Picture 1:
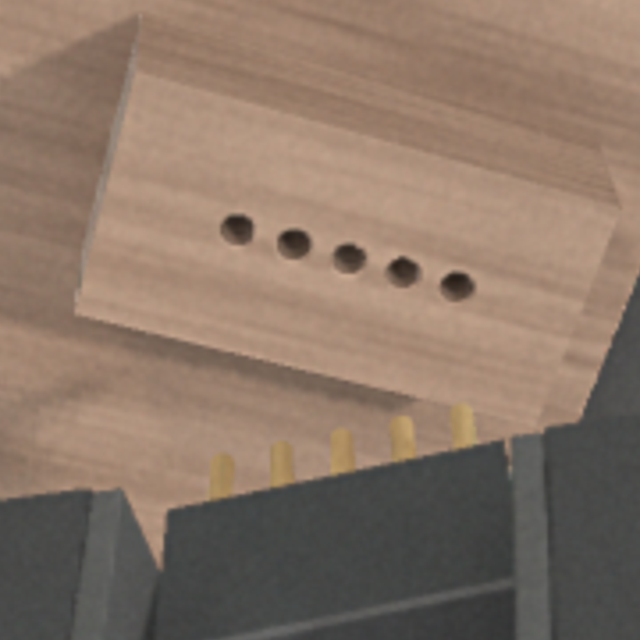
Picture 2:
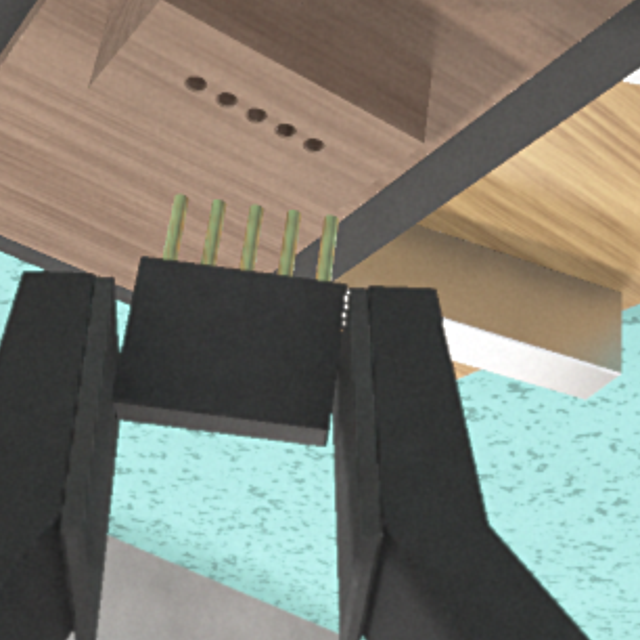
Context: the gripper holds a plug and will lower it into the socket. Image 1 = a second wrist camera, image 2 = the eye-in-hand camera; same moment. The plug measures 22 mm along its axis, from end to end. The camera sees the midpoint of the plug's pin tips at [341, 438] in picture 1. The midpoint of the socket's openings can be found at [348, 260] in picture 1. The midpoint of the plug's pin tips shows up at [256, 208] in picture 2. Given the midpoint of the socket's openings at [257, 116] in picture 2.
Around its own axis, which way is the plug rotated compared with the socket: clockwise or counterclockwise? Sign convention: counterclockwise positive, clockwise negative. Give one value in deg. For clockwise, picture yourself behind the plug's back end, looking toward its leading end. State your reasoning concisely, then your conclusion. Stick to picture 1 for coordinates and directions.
Across its leading end, its midline runs from [211, 465] to [472, 411]
Matched to the socket, that would run from [211, 405] to [468, 470]
So it's rolled about 30° counterclockwise
Answer: 30
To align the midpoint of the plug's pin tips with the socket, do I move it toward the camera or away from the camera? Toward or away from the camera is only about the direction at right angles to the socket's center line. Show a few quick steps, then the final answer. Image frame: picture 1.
Picture 1: leading end at [341, 438], socket at [348, 260]
Picture 2: leading end at [256, 208], socket at [257, 116]
Let g be the gap along the axis, d the offset away from picture 1's camera, and s the offset to the right in picture 1
s ≈ -1.3 mm
In picture 1 it looks 10.0 mm out along the axis: 0.44 g + 0.9 d + 0.01 s = 10.0
In picture 2 it looks 8.3 mm out along the axis: 0.78 g - 0.62 d - 0.03 s = 8.3
Solving: g = 14.0 mm, d = 4.3 mm
Answer: Toward
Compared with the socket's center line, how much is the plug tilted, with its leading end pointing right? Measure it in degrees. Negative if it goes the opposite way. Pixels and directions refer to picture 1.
1
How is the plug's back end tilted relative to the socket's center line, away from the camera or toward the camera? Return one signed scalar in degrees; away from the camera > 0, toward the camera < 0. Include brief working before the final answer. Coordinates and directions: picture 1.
If it were straight, the plug would be seen about 31° from end-on
It's seen about 29° from end-on
Its back end leans 31 - 29 = 2° toward the camera, so its leading end points away from the camera
Answer: -2
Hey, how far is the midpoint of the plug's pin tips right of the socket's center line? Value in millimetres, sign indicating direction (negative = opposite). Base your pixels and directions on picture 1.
-1.3
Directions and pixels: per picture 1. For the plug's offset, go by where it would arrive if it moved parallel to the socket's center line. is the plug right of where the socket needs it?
no
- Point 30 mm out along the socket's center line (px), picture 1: [375, 527]
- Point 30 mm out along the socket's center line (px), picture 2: [206, 377]
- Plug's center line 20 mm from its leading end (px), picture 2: [224, 404]
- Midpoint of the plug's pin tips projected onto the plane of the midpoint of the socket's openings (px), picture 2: [278, 92]
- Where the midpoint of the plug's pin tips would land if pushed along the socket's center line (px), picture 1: [332, 324]
